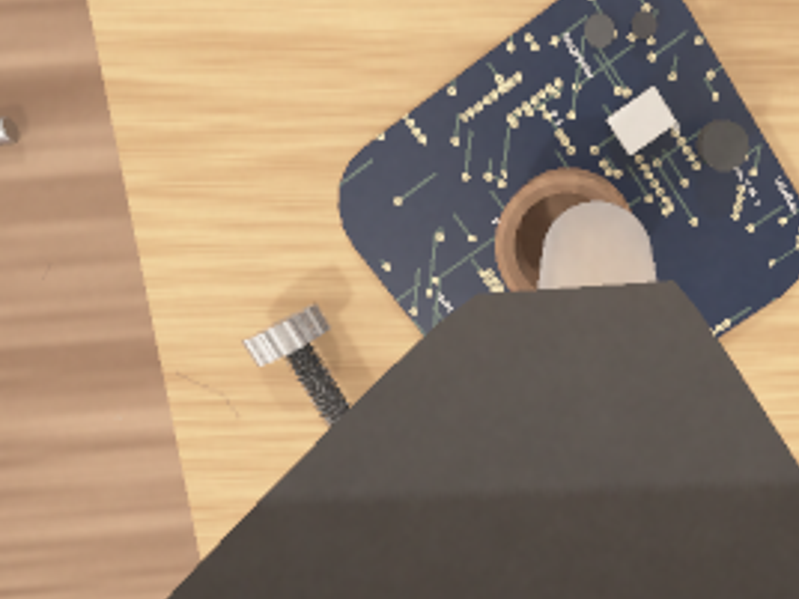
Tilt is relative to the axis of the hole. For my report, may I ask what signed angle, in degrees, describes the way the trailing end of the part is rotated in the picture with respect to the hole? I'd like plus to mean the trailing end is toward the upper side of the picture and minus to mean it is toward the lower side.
-10°

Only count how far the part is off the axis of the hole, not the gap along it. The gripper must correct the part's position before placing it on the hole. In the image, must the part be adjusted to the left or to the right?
To the left

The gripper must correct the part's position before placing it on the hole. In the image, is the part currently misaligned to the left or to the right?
To the right

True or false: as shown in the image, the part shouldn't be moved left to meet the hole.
False
